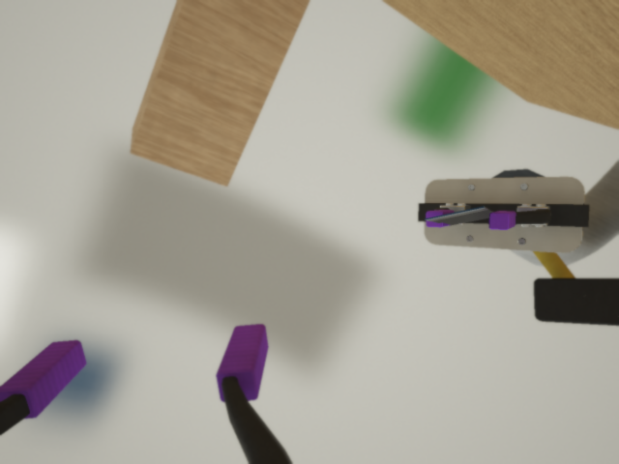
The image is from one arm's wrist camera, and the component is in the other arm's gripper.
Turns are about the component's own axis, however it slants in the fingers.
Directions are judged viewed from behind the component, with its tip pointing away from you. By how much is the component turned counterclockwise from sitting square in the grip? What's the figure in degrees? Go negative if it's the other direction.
-14
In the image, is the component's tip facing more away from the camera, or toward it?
Toward
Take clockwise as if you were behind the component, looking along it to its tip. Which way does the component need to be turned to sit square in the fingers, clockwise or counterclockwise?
Counterclockwise
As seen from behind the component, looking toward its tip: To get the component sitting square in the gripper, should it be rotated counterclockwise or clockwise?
Counterclockwise
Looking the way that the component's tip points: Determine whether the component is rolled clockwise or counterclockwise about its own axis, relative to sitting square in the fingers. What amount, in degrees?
Clockwise, 14 degrees
